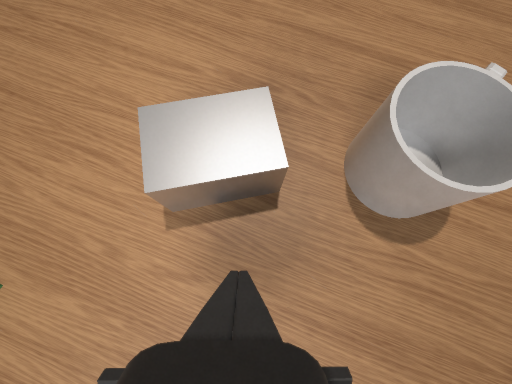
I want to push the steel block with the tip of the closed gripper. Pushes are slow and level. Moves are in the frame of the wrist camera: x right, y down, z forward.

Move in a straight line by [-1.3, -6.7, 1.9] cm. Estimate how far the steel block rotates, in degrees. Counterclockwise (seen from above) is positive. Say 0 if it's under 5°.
0

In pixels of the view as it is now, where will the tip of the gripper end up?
[224, 183]
